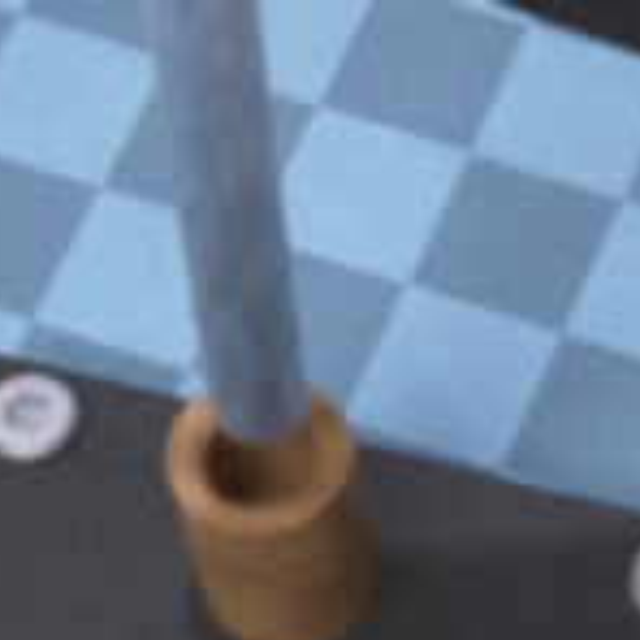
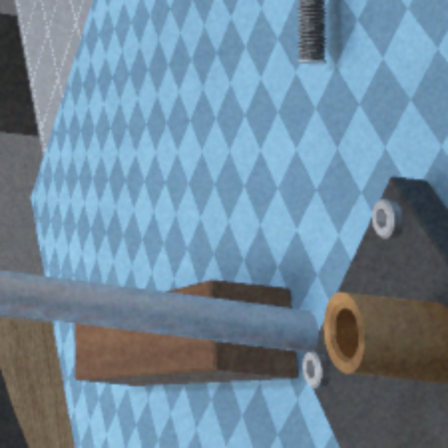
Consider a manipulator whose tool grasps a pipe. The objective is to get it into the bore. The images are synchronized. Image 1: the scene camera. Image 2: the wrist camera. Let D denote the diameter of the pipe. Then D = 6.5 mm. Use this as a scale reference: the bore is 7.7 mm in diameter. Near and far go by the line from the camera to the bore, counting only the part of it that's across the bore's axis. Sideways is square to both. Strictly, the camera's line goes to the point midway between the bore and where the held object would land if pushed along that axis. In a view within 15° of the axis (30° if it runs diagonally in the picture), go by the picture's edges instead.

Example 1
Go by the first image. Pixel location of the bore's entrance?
(259, 452)
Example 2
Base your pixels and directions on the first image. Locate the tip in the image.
(257, 401)
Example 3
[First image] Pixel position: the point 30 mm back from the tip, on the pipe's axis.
(215, 103)
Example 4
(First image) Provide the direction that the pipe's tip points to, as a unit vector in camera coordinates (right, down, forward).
[-0.05, 0.42, 0.90]
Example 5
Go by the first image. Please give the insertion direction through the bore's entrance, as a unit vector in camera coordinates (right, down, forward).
[0.00, 0.38, 0.93]
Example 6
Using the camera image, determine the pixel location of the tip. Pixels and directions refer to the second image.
(307, 331)
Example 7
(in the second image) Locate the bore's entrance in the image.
(343, 332)
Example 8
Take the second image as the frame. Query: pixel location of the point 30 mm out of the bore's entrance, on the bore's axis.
(167, 313)
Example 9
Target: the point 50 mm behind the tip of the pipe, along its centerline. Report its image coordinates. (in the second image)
(15, 293)
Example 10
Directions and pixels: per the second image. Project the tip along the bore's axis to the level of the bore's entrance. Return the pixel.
(345, 335)
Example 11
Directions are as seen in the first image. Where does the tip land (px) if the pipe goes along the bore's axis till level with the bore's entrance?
(271, 453)
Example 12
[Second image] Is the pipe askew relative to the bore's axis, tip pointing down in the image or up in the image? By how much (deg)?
Down, 1 deg
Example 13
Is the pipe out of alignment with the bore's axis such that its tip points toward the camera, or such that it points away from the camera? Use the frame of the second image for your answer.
Away
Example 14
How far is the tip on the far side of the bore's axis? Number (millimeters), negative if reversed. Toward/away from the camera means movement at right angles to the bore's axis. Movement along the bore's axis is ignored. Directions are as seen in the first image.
-0.3
